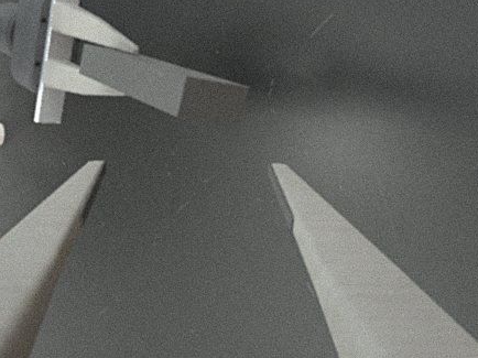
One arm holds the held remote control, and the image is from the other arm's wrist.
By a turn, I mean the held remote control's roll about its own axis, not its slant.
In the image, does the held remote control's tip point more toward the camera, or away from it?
toward
